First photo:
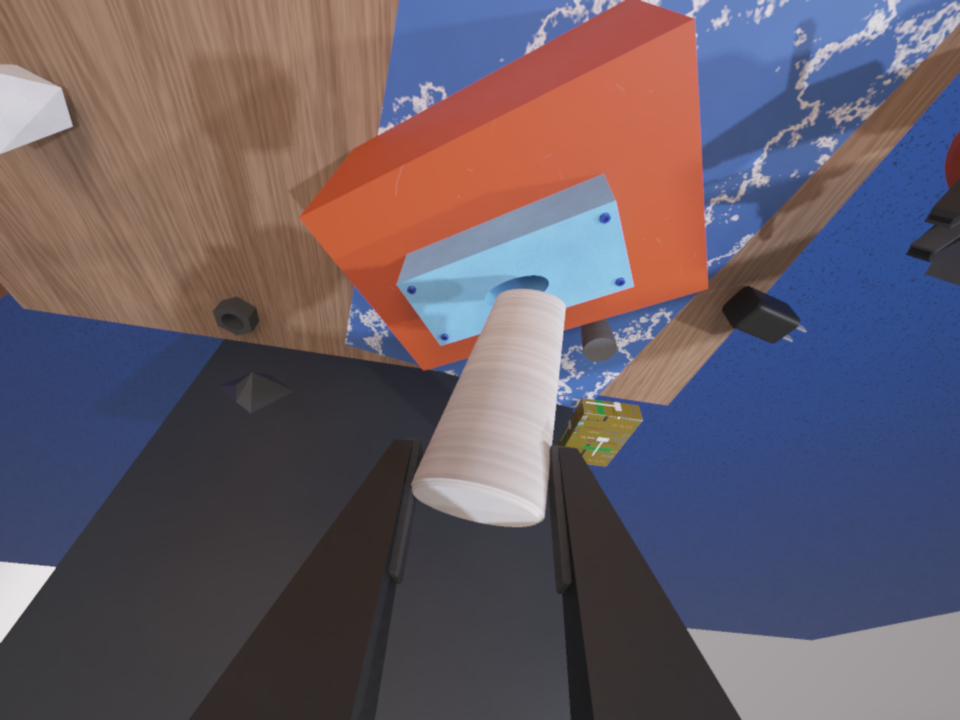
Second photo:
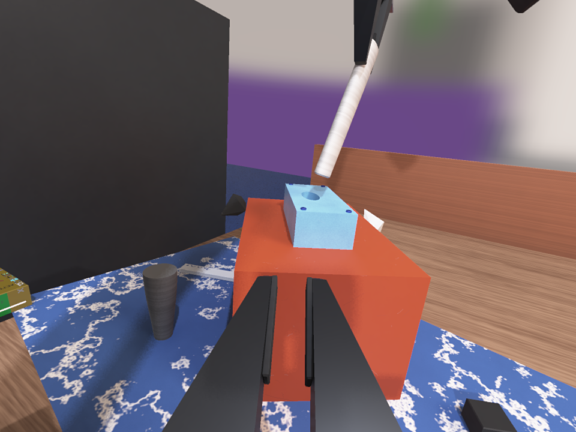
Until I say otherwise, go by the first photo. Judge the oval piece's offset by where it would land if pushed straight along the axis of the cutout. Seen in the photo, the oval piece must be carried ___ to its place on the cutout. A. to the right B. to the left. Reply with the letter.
B
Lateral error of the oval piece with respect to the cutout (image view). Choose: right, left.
Right
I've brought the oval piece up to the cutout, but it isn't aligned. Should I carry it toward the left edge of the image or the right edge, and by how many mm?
The left edge, 7 mm
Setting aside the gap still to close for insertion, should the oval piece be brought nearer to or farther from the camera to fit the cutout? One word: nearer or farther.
farther
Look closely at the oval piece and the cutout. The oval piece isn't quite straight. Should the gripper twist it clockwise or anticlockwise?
anticlockwise
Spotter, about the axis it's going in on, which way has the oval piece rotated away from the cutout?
Clockwise
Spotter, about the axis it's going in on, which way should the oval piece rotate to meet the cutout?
Counterclockwise
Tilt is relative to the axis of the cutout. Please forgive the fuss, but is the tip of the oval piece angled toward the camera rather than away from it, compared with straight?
No
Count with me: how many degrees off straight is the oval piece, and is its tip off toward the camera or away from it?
14 degrees, away from the camera.
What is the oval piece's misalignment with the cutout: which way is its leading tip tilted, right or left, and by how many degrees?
Right, 9 degrees
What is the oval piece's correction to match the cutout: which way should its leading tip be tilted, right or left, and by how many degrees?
Left, 9 degrees
